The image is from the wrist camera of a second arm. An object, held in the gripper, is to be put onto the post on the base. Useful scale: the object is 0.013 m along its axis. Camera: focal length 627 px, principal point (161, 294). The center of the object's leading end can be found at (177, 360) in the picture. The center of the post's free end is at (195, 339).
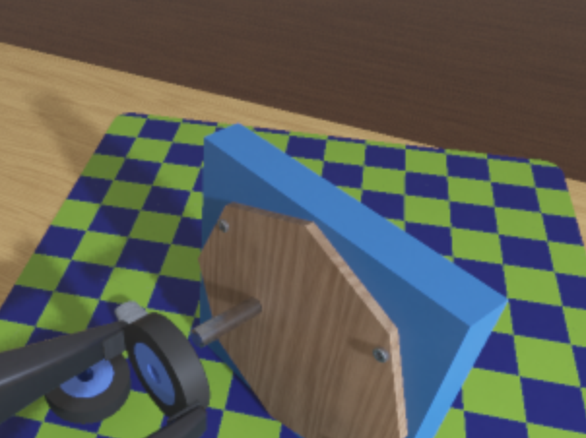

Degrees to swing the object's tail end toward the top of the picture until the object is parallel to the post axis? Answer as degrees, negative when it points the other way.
0
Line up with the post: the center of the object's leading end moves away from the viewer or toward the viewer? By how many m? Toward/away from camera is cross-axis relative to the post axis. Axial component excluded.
Unclear from this view: probably between 0.007 m toward and 0.003 m away. I'd look again from closer, or from another side.
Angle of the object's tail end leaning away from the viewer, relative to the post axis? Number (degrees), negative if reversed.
0
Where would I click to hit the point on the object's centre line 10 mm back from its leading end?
(159, 371)
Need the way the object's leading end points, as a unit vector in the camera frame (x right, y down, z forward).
[0.82, -0.43, 0.38]
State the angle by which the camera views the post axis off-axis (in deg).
67 deg
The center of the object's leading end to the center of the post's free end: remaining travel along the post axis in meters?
0.013 m
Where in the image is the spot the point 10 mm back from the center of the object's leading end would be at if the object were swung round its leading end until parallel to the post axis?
(159, 371)
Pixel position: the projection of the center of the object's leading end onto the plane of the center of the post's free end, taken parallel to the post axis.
(200, 347)
